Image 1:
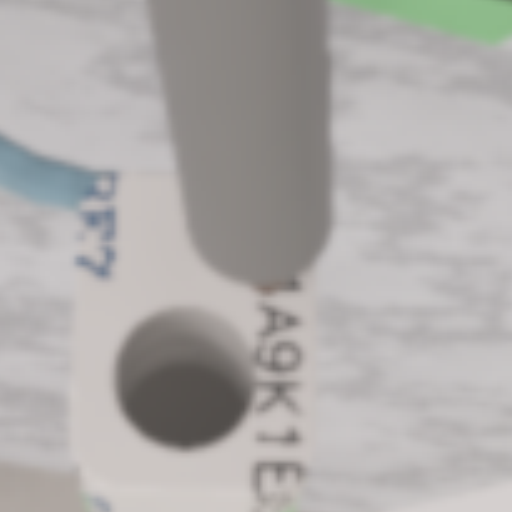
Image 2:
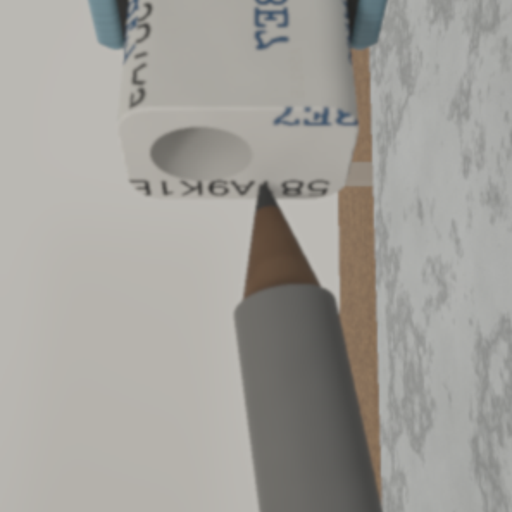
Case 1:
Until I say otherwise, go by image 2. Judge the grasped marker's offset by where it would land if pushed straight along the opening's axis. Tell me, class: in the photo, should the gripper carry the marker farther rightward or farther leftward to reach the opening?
It should carry it farther leftward.
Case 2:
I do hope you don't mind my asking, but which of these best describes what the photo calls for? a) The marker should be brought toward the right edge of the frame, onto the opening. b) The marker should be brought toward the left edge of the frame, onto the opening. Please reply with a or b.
b
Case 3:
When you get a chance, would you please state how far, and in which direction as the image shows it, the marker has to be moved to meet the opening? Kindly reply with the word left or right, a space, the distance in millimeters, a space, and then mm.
left 9.6 mm
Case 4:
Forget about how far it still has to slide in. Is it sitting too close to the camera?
No
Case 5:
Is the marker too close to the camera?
No.
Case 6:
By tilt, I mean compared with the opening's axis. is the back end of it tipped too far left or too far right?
right
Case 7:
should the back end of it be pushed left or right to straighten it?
left
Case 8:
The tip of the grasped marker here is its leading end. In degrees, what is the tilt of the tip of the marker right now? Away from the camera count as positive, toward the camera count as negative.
+4°
